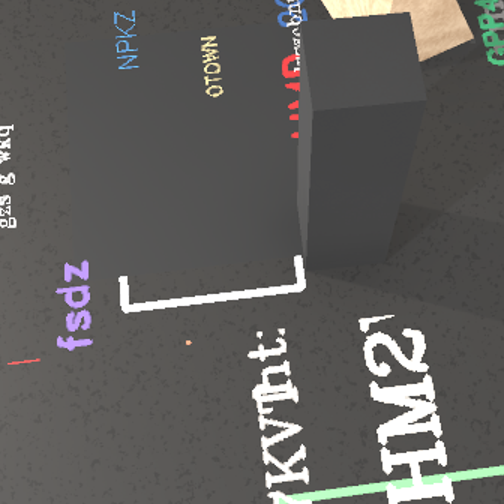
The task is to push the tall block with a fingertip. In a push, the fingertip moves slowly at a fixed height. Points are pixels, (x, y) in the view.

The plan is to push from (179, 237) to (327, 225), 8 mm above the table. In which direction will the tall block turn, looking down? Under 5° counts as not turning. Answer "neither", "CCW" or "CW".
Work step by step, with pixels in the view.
In the view, it goes mostly right.
The center of mass is at (349, 162). Projected to the push's height, it's at (341, 225).
The push's line passes through the center of mass.
Pushing right, through the center of mass, slides it with almost no turn.
Answer: neither
